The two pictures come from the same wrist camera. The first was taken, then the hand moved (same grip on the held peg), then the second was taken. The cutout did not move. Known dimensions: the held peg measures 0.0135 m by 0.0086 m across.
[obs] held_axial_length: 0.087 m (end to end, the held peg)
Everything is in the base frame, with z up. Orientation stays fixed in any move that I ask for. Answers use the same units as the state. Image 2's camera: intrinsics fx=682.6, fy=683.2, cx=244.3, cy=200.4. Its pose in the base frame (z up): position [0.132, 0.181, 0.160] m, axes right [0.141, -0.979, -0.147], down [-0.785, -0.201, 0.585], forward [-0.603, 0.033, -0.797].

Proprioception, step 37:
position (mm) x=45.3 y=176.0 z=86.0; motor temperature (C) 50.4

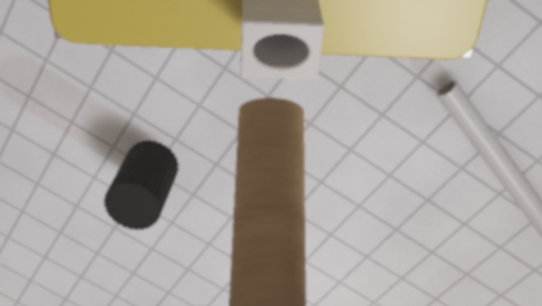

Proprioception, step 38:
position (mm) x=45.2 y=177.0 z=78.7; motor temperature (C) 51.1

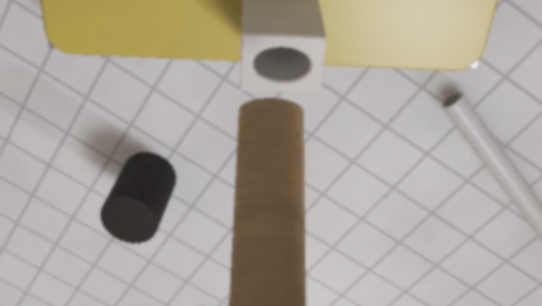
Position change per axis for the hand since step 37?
x=-0.1 y=1.0 z=-7.3
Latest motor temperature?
51.1 C
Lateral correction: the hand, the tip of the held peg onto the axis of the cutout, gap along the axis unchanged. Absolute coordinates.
x=44.4 y=173.9 z=78.3
